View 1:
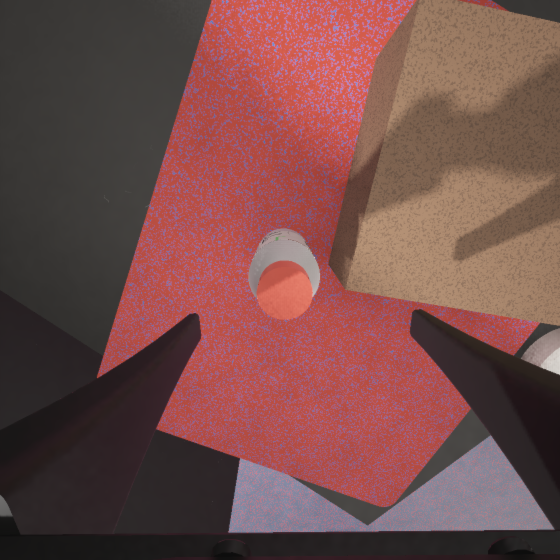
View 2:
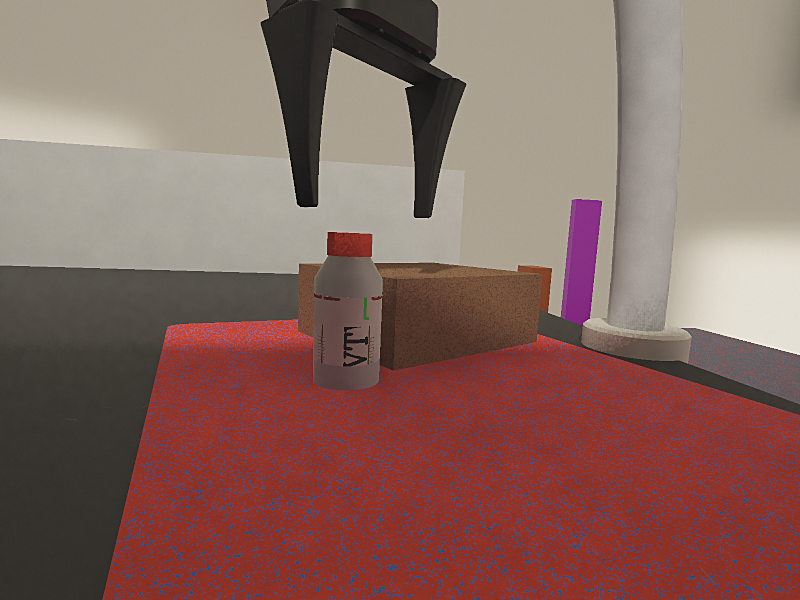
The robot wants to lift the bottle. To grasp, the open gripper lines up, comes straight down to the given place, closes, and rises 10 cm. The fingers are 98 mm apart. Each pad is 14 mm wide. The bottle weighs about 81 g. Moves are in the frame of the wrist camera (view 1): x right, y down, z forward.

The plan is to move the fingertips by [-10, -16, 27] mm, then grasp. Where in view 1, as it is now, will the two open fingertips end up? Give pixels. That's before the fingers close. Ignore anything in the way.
[196, 289] and [370, 286]

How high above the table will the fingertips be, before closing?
77 mm

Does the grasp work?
Yes

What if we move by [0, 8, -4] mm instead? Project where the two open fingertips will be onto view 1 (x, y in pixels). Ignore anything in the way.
[197, 345] and [415, 342]

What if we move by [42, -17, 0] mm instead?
[289, 289] and [501, 285]

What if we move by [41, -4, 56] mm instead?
[284, 306] and [431, 303]
